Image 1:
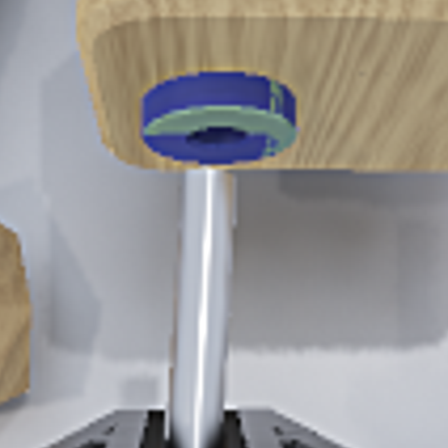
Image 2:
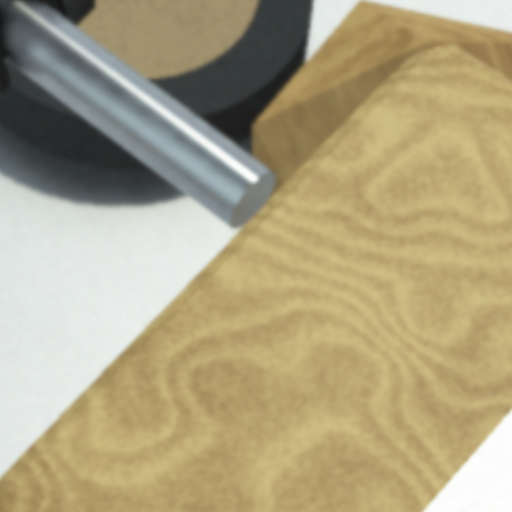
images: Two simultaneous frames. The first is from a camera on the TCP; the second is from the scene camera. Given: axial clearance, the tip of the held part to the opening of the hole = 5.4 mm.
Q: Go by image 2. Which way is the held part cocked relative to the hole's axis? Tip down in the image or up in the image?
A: Down
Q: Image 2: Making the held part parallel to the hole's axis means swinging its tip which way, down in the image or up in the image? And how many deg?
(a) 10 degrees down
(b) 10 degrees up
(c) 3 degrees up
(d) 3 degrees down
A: c
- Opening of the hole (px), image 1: [219, 139]
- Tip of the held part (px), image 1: [208, 177]
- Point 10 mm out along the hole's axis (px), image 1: [221, 211]
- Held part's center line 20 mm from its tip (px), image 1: [200, 328]
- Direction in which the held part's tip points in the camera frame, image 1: [0.06, -0.99, 0.15]
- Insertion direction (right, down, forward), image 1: [0.00, -0.99, 0.15]
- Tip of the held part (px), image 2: [252, 200]
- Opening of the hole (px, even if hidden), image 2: [286, 239]
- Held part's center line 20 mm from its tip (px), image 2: [105, 90]
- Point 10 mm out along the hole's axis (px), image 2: [207, 188]
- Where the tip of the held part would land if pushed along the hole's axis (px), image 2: [295, 228]
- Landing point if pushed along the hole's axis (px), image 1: [207, 138]
